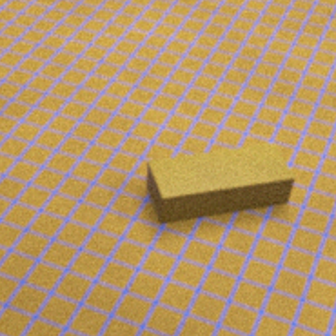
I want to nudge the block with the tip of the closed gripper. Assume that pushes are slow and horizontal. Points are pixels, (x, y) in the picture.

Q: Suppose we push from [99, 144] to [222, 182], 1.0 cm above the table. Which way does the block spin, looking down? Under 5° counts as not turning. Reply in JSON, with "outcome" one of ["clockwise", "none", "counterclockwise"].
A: {"outcome": "counterclockwise"}
